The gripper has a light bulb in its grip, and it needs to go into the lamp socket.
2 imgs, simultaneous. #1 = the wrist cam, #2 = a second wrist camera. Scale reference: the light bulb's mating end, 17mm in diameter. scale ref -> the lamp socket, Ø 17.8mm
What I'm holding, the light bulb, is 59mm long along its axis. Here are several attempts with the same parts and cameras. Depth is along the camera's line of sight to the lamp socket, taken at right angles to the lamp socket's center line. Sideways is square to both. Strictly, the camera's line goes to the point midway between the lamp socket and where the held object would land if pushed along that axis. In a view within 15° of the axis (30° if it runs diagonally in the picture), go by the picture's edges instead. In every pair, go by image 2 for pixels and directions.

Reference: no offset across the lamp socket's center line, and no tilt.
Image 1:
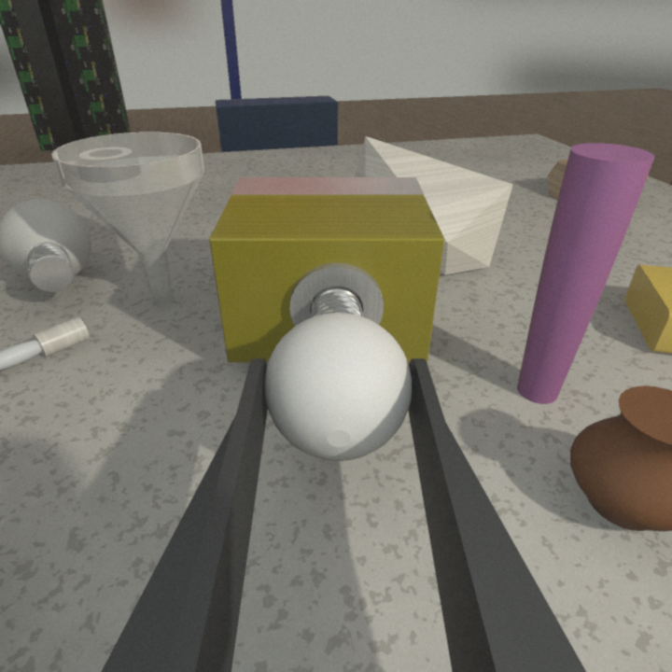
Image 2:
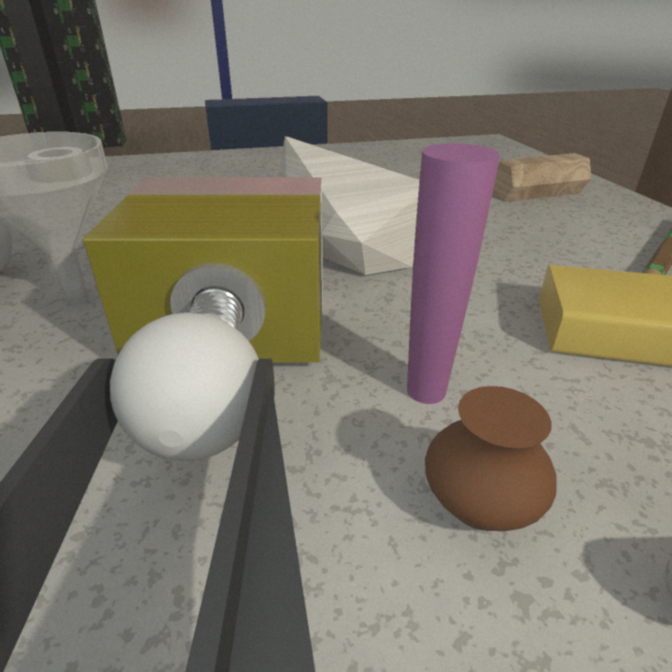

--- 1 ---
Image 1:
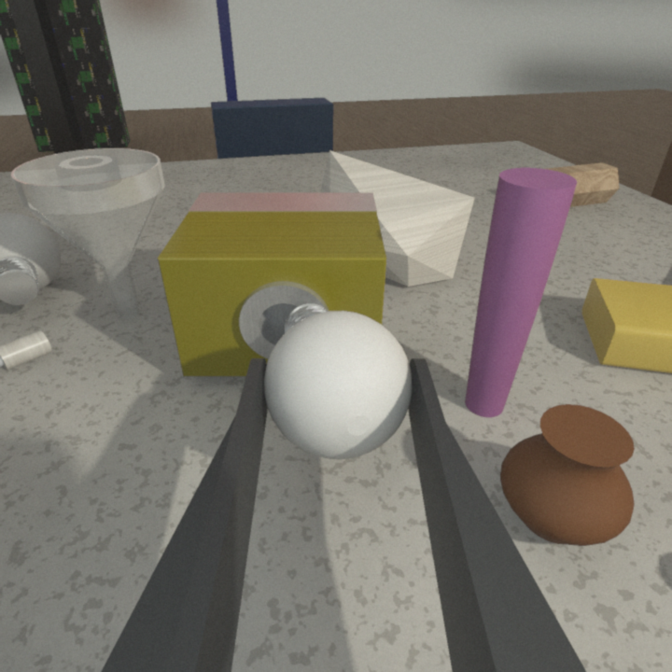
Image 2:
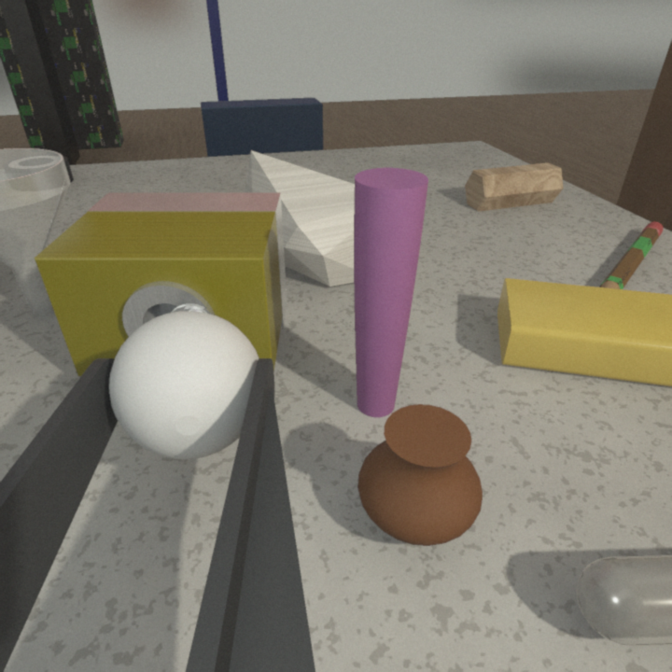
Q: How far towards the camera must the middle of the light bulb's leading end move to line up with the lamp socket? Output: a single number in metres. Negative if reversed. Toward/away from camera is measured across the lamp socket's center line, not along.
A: -0.005
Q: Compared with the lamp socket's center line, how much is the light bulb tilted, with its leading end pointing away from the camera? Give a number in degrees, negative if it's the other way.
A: +14
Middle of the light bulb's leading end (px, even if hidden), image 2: (190, 325)
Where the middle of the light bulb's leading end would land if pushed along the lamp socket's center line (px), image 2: (192, 322)
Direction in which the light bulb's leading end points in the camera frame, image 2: [-0.24, -0.42, 0.87]

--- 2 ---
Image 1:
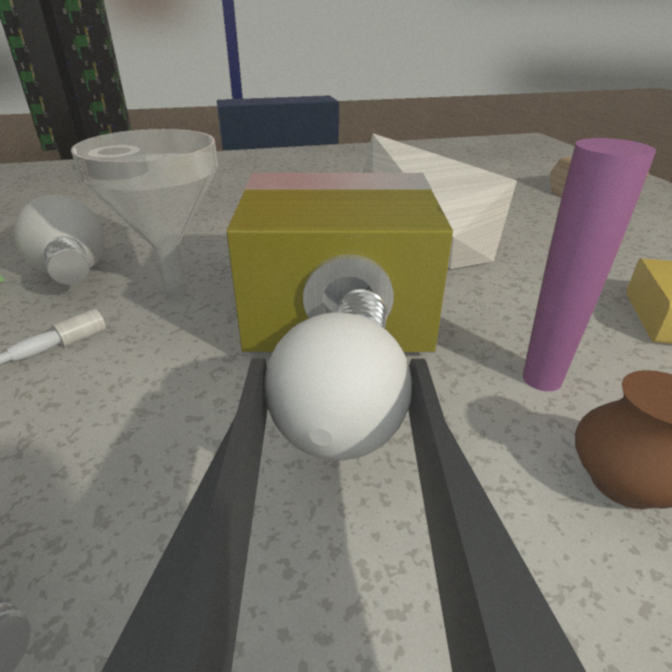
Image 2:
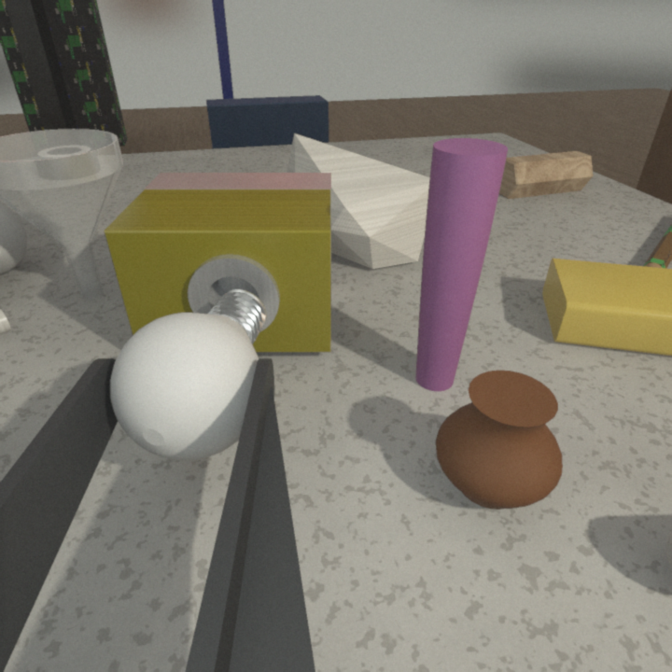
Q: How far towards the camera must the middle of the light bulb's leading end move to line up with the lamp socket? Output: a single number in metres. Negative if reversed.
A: -0.002
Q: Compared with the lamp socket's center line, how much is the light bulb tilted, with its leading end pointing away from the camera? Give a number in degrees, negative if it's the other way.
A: -5
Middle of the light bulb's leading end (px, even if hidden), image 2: (243, 310)
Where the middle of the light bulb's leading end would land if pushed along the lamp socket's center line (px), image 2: (246, 298)
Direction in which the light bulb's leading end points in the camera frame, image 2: [0.22, -0.56, 0.80]

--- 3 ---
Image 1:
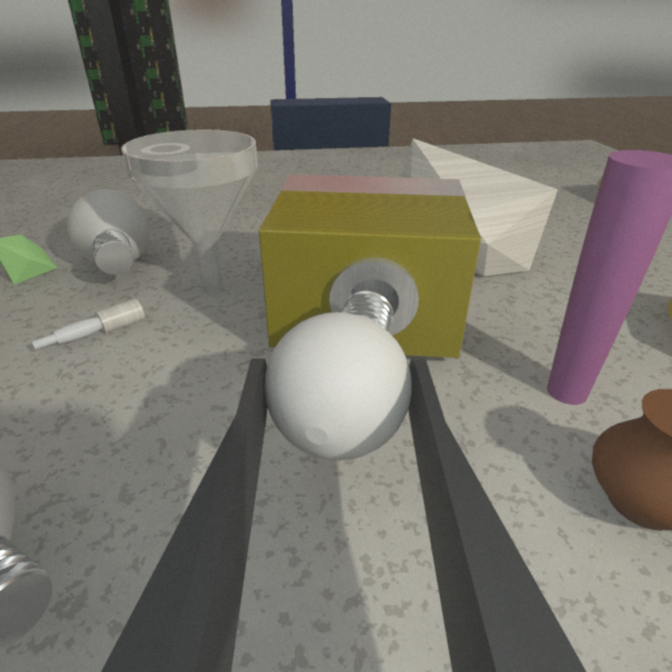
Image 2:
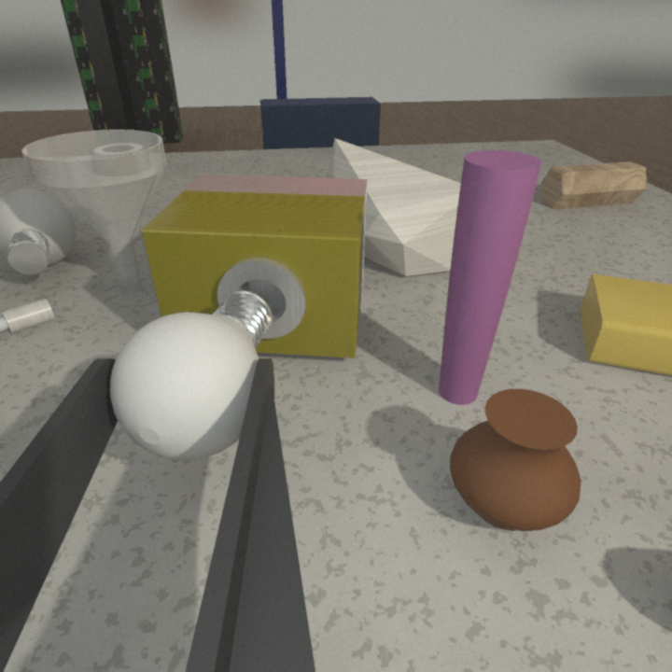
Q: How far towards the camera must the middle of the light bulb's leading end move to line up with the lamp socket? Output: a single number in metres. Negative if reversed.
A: -0.001
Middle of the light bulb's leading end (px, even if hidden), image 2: (249, 312)
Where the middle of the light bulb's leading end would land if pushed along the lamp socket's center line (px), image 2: (256, 296)
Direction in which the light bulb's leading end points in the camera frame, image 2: [0.27, -0.55, 0.79]

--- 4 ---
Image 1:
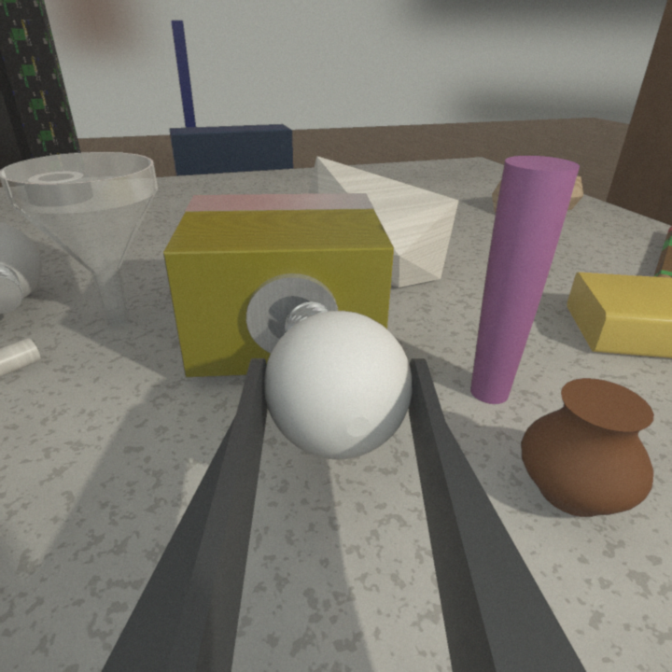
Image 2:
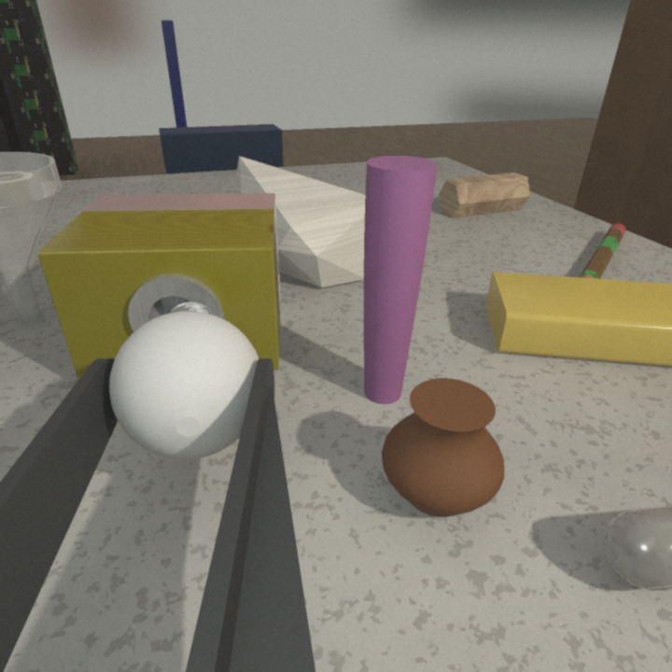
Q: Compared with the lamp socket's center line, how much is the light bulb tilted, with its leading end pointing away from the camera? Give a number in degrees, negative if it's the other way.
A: +8
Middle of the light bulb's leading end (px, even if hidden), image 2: (191, 324)
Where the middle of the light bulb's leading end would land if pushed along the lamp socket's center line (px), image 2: (192, 320)
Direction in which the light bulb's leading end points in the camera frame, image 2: [-0.23, -0.44, 0.87]
